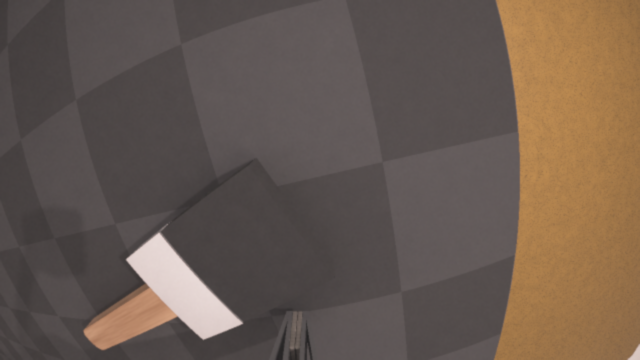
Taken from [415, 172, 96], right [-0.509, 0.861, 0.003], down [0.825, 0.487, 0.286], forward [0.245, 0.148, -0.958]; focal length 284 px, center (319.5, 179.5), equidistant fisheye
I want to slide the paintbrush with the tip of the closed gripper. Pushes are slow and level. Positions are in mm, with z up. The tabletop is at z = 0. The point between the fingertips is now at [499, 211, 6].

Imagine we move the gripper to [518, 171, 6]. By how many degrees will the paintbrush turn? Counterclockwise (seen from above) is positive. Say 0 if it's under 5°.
0
